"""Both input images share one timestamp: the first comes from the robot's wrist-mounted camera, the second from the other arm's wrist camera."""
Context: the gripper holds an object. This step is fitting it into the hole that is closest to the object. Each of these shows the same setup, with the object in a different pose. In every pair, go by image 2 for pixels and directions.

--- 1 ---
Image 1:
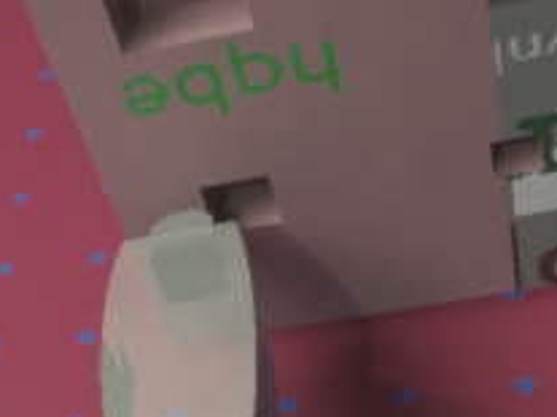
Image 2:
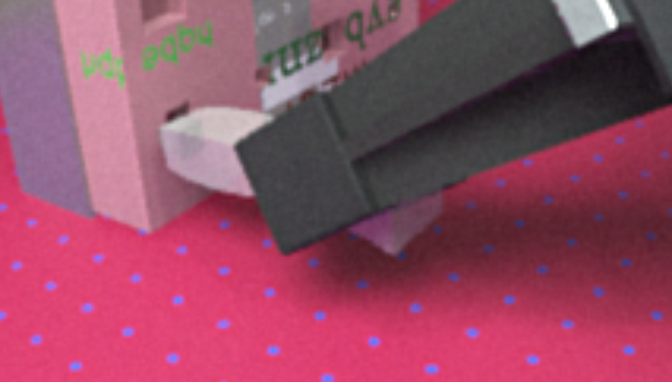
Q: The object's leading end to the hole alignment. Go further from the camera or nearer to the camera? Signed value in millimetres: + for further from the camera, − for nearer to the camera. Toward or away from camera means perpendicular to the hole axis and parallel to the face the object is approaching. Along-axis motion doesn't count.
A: +5.3

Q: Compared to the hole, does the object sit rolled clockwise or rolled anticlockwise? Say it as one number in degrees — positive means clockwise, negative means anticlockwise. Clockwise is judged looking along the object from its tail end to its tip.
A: +1

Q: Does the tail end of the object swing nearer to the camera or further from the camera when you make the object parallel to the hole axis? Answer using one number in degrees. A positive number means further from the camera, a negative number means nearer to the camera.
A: 0

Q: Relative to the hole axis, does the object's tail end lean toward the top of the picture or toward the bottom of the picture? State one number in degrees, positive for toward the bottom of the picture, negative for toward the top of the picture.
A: -2

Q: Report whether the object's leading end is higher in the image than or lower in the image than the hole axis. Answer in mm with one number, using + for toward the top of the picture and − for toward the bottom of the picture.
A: -3.3

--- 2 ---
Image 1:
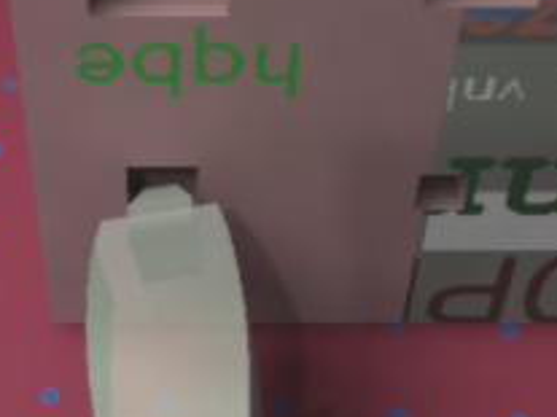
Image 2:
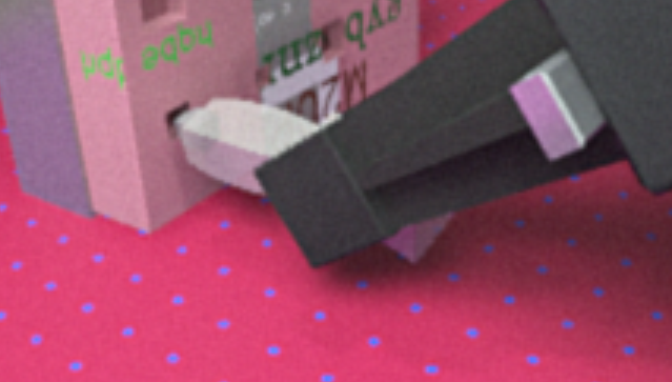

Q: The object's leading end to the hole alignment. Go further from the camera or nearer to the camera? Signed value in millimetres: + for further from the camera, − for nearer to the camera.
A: -0.2

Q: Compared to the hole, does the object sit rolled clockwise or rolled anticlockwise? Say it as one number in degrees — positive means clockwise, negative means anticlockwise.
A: -9

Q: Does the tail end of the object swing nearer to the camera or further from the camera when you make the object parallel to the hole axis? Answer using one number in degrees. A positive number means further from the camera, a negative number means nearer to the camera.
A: -6

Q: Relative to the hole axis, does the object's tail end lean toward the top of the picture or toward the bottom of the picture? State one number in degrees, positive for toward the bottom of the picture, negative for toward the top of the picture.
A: +1

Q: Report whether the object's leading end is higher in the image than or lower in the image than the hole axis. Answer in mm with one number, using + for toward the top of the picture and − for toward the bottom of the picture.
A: -0.2
